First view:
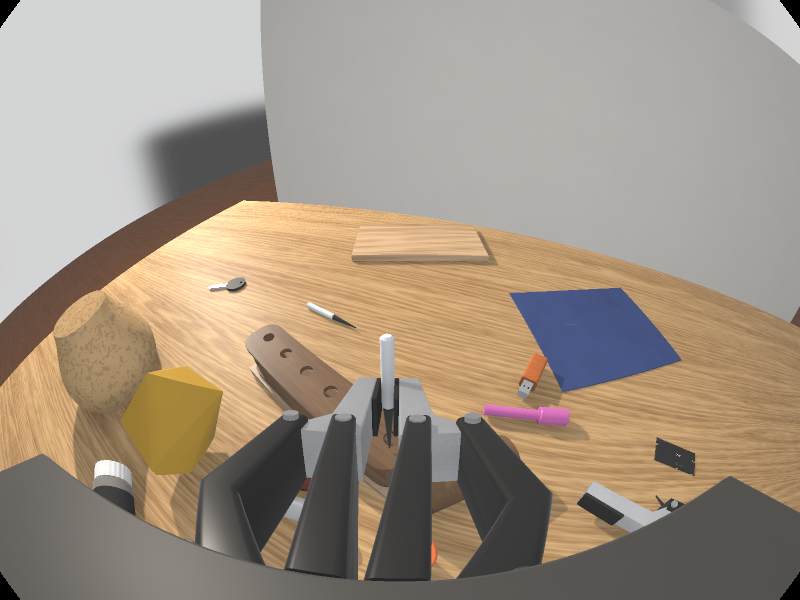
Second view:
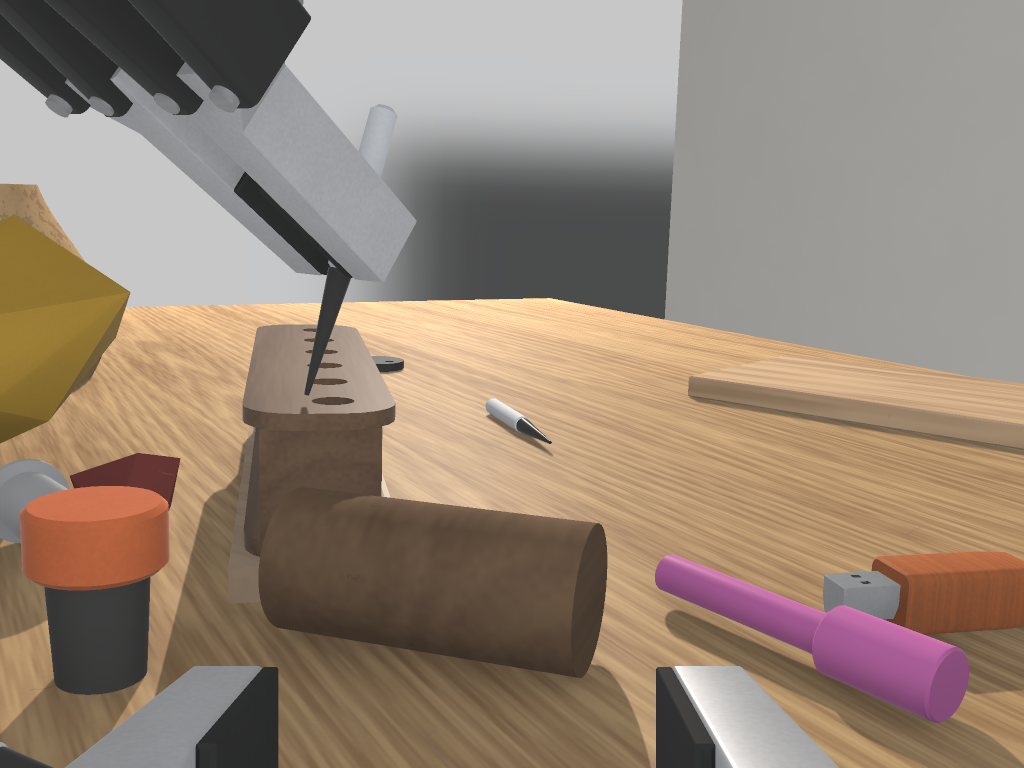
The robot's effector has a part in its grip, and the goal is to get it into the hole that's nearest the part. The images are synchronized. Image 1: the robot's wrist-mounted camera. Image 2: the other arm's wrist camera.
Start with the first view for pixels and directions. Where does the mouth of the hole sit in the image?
(391, 438)

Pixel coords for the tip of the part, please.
(389, 447)

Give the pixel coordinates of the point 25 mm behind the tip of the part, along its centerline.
(388, 410)

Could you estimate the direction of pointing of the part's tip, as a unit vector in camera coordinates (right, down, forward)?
[0.00, 0.95, 0.30]

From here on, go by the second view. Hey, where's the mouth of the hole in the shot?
(333, 400)

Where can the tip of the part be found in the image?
(306, 395)

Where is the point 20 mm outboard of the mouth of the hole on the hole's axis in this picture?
(333, 305)

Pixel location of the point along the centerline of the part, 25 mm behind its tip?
(338, 278)

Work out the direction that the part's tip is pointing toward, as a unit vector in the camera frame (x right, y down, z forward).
[-0.25, 0.96, -0.10]

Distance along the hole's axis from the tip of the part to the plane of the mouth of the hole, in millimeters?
1.9 mm

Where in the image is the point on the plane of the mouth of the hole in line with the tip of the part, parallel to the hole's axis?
(306, 404)

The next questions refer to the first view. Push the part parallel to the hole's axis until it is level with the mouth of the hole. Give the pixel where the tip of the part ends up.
(389, 449)

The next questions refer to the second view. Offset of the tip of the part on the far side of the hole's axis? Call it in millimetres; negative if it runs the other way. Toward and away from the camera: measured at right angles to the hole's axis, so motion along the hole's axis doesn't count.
-3.4

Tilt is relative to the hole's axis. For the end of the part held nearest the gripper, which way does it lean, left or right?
right

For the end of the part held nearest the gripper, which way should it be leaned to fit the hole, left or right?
left

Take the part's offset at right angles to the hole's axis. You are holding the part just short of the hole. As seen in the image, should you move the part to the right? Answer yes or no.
Yes

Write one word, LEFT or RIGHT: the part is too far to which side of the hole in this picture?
LEFT

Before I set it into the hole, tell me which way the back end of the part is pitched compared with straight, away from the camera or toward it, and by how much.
Away from the camera by 13°

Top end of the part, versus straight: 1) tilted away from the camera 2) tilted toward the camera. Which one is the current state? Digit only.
1

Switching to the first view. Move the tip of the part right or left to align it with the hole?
right

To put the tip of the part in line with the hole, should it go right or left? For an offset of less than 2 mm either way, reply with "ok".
ok
